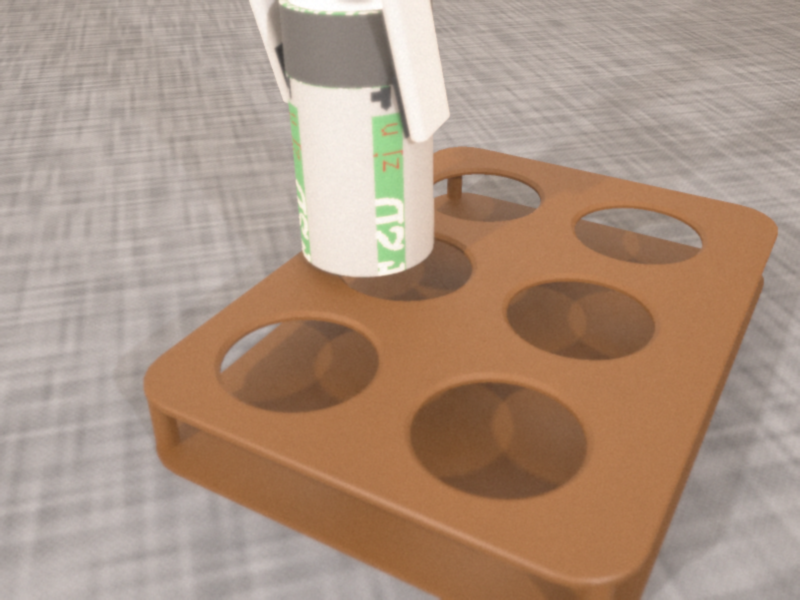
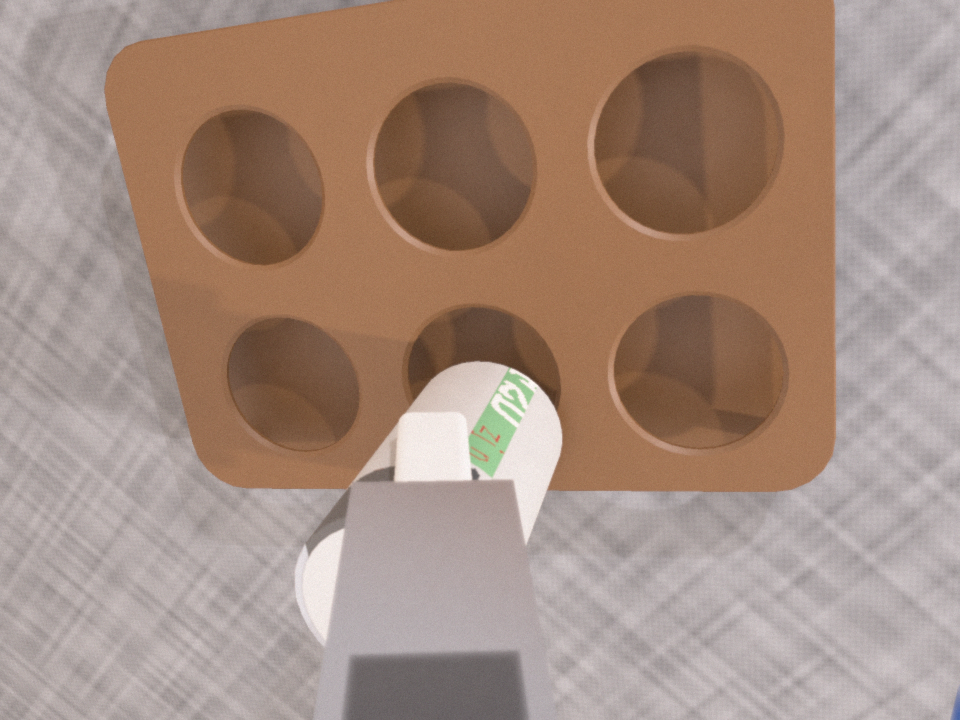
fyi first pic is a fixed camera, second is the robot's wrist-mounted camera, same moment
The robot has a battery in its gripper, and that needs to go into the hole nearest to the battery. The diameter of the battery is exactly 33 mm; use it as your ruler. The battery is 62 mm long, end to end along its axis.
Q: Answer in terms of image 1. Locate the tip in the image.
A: (368, 245)

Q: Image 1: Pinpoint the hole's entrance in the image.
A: (405, 262)

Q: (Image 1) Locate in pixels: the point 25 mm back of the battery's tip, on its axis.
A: (363, 151)

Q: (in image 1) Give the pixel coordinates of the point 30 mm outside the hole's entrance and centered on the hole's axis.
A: (406, 150)

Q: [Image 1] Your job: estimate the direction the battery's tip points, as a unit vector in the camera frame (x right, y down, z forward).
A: [0.02, 0.85, 0.53]

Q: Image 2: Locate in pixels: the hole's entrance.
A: (479, 382)

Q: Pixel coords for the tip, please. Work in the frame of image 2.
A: (487, 431)

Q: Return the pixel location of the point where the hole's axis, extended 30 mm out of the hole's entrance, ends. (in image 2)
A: (438, 441)

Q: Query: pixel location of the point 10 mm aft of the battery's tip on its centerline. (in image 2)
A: (475, 452)

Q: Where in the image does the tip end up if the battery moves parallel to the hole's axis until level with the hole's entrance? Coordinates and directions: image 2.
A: (490, 426)

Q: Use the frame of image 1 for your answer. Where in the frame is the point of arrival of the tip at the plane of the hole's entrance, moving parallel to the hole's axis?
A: (368, 253)

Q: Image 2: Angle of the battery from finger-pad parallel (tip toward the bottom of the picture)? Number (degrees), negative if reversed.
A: -2

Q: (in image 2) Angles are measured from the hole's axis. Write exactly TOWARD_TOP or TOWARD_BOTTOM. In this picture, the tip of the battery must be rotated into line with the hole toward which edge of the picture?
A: TOWARD_BOTTOM

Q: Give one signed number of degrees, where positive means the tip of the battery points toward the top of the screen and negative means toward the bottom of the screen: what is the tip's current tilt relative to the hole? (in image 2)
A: 2

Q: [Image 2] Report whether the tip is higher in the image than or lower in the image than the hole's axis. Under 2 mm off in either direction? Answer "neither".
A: lower

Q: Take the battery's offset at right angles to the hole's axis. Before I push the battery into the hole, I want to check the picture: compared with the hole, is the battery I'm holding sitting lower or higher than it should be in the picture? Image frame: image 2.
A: lower

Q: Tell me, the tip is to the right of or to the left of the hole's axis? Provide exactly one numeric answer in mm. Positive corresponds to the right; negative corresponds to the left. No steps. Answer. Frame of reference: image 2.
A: 2.4

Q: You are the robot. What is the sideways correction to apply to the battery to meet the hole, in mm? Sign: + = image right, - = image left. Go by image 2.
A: -2.4 mm

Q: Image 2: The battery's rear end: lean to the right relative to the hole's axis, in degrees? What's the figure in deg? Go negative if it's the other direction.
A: 0

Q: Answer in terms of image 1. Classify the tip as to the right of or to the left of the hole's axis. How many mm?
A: left, 9.5 mm

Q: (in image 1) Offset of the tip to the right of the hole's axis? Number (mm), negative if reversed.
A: -9.5

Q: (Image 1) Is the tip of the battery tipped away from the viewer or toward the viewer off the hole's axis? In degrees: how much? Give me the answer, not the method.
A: toward, 1°
